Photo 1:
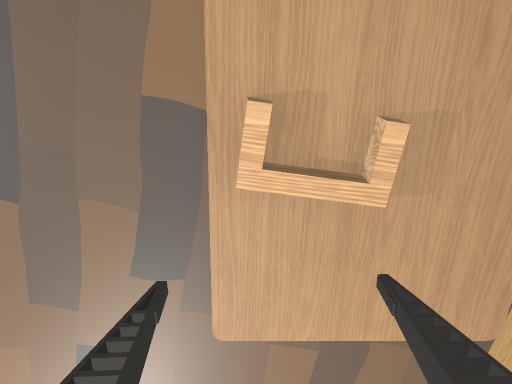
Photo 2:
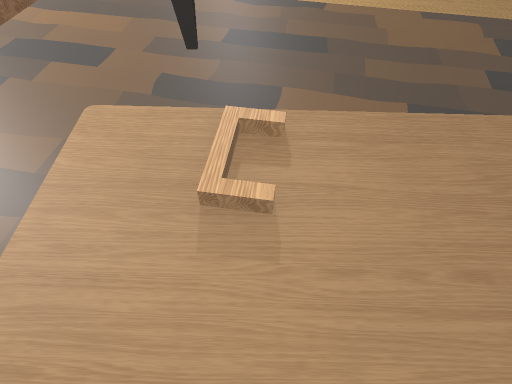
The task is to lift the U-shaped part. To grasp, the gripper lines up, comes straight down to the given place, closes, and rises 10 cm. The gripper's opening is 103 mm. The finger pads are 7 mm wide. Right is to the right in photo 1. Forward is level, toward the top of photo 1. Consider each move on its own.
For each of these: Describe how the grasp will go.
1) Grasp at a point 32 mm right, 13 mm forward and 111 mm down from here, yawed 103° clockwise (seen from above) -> It's held firmly, and lifts cleanly.
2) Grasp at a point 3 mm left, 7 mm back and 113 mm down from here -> The fingers miss it, and close on air.
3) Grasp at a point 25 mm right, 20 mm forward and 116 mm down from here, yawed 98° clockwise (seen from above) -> It's held firmly, and lifts cleanly.
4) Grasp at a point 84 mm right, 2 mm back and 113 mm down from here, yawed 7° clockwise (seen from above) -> A finger hits the U-shaped part on the way in.
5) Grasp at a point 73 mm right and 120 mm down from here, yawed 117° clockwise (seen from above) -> A finger hits the U-shaped part on the way in.
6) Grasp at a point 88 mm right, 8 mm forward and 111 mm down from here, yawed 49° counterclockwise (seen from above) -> It slips out as the fingers close.
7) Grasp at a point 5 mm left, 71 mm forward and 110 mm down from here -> It's held firmly, and lifts cleanly.
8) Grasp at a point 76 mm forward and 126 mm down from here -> A finger hits the table on the way in.
